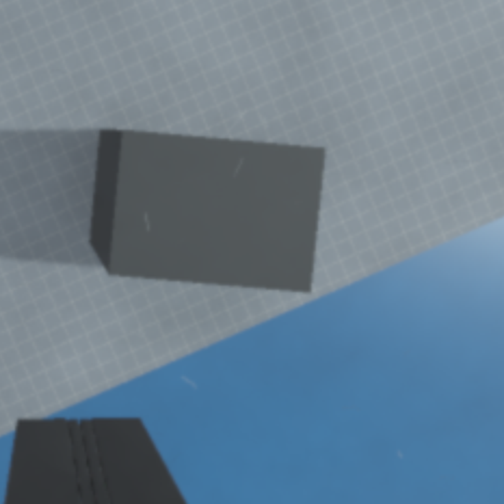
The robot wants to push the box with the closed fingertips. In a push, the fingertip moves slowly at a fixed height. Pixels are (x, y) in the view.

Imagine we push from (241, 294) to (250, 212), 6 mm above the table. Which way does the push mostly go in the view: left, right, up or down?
up

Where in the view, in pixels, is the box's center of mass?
(192, 201)

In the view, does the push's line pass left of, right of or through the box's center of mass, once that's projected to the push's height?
Right of it

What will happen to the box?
It slides, and turns counterclockwise by about 30° (seen from above).
